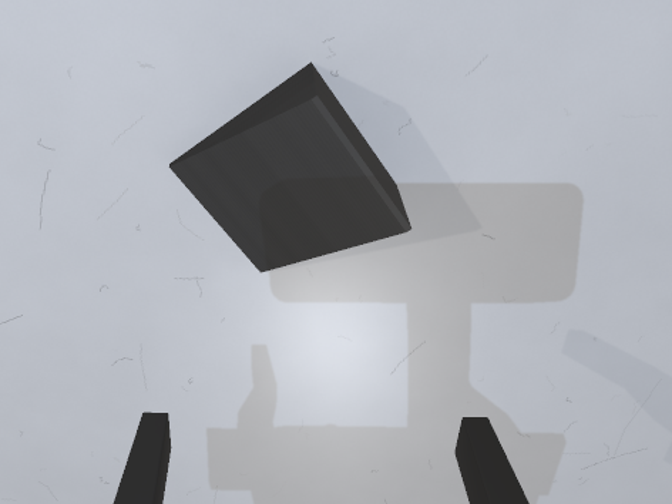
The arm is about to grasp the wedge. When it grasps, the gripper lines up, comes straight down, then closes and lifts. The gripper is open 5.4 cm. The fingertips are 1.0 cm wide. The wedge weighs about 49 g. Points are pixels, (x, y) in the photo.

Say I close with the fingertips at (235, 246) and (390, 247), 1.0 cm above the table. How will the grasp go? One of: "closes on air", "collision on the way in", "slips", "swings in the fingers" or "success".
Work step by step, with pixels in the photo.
Way in: clear.
The fingers overlap it by 0.9 cm from their tips.
They meet a corner or a slope.
That's too steep for friction to hold.
Answer: slips
